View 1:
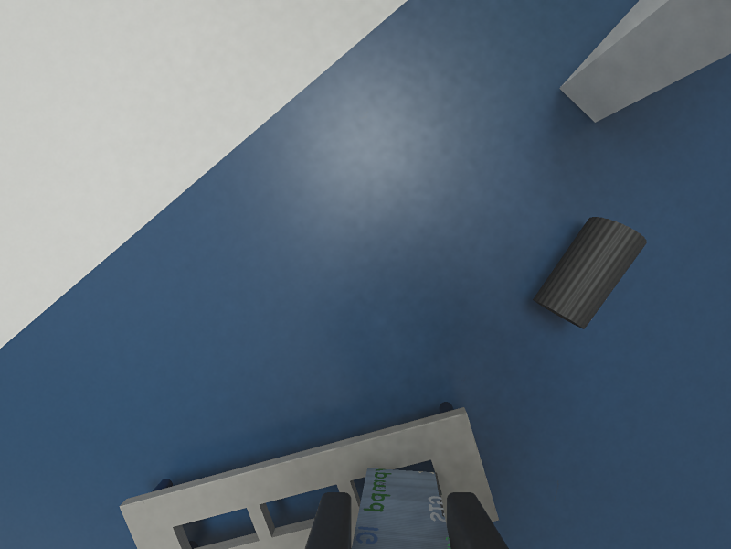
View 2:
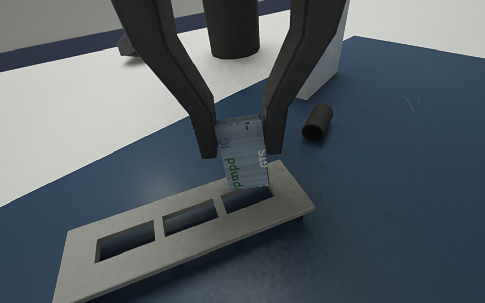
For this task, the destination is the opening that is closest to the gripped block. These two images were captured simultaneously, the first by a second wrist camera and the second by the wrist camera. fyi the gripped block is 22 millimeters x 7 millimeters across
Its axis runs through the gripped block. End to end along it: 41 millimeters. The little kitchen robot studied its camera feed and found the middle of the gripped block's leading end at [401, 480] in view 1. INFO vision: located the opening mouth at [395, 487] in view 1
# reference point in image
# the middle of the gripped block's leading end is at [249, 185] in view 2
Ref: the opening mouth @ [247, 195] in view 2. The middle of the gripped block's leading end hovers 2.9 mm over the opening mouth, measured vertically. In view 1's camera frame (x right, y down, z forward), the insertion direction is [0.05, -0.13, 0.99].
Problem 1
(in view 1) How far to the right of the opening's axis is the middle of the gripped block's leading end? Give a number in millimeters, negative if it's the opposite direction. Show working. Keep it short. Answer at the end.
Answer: Tip at [401, 480], opening at [395, 487]
Gap along the axis ≈ 2.9 mm
Pushed straight in, it lands at [401, 473]
Its miss has a component of 6.2 px to the right
Scale that way ≈ 3.04 px/mm
Offset = 6.2 / 3.04 = 2.0 mm
Final answer: 2.0

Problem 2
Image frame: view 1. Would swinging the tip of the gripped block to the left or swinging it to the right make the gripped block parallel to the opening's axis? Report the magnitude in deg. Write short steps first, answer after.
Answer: Tip at [401, 480]
20 mm back along its center line: [401, 522]
If it were straight, that would be at [405, 534]
The difference has a component of 3.7 px to the left
At about 3.82 px/mm, that's 3.7 / 3.82 = 1.0 mm
Its rear end leans asin(1.0 / 20) = 3° that way, so its tip points to the right
Final answer: left, 3°

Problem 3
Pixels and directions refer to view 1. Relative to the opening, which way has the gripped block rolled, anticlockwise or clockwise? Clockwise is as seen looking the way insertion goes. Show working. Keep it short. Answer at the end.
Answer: Across its tip, its midline runs from [369, 477] to [434, 482]
Matched to the opening, that would run from [371, 487] to [432, 472]
So it's rolled about 18° clockwise
Final answer: clockwise

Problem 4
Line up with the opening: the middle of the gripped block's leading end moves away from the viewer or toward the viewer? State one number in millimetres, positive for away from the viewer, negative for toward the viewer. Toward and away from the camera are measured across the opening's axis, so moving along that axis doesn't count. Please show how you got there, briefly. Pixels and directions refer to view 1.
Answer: View 1: tip at [401, 480], opening at [395, 487]
View 2: tip at [249, 185], opening at [247, 195]
Let g be the gap along the axis, d the offset away from view 1's camera, and s the offset to the right in view 1
s ≈ 2.0 mm
In view 1 it looks -2.0 mm out along the axis: 0.63 g + 0.78 d - 0.01 s = -2.0
In view 2 it looks 5.7 mm out along the axis: 0.61 g - 0.79 d + 0.02 s = 5.7
Solving: g = 2.9 mm, d = -4.9 mm
Final answer: 4.9

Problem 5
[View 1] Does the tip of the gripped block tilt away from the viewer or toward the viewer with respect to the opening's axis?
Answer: away

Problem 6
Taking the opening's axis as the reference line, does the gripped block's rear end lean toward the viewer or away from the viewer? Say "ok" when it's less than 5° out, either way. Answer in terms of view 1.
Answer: toward
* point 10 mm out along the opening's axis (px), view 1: [397, 512]
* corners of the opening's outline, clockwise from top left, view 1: [349, 480], [431, 459], [442, 494], [361, 515]
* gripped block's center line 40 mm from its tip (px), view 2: [237, 120]
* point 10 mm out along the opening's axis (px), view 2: [246, 184]
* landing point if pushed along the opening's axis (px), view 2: [250, 188]
